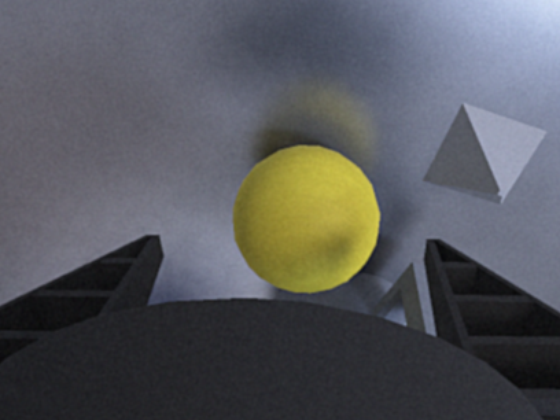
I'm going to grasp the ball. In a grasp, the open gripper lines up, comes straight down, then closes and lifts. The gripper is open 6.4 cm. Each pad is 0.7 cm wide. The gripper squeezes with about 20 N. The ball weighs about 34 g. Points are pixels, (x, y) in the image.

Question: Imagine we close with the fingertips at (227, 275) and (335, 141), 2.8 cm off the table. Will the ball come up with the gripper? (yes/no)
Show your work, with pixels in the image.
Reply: Way in: clear.
The fingers overlap it by 1.9 cm from their tips.
Width at the pads: 4.4 cm
Once gripped, the pads press on it about 20° from head-on.
Weight: about 34 g
Center of mass: (306, 218), 1.0 cm horizontally from the middle of where it's gripped
The pads can hold that.
Answer: yes
